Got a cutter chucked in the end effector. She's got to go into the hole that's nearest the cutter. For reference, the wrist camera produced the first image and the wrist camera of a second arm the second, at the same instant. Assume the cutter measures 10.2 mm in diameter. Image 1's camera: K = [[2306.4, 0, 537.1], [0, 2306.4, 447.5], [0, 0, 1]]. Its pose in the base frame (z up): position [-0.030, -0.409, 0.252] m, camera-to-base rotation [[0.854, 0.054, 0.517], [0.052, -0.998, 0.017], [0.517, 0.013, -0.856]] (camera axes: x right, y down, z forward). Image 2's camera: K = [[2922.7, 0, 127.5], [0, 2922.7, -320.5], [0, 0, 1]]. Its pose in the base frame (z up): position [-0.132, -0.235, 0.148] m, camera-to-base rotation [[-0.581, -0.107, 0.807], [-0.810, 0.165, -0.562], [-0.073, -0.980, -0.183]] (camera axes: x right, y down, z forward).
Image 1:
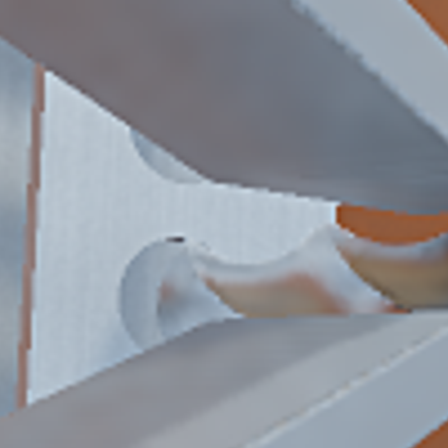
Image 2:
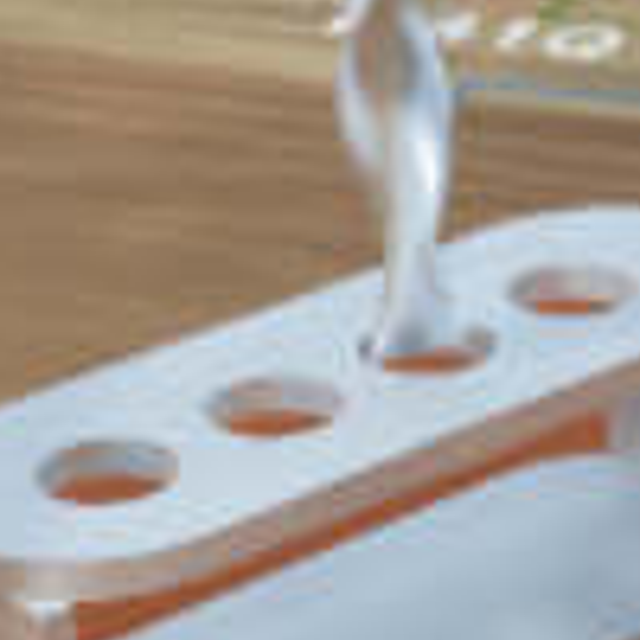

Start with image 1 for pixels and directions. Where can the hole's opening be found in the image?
(177, 300)
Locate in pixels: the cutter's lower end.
(180, 293)
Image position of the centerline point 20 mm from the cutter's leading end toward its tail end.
(283, 283)
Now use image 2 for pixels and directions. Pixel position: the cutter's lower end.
(420, 344)
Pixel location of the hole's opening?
(427, 345)
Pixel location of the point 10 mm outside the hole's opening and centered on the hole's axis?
(421, 239)
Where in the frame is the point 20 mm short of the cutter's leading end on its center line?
(394, 126)
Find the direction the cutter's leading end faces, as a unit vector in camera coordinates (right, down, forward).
[0.13, 0.98, 0.12]
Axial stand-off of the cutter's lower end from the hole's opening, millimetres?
0.3 mm
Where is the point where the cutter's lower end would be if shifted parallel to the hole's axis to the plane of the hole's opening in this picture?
(420, 347)
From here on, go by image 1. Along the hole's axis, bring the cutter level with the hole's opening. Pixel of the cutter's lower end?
(179, 293)
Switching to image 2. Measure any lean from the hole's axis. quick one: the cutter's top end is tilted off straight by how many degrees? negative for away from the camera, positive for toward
-3°
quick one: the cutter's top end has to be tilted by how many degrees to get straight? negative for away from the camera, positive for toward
+3°
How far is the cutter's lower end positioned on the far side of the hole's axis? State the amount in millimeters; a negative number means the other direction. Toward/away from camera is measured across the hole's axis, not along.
-0.4
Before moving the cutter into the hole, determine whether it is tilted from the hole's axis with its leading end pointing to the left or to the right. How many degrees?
3° right
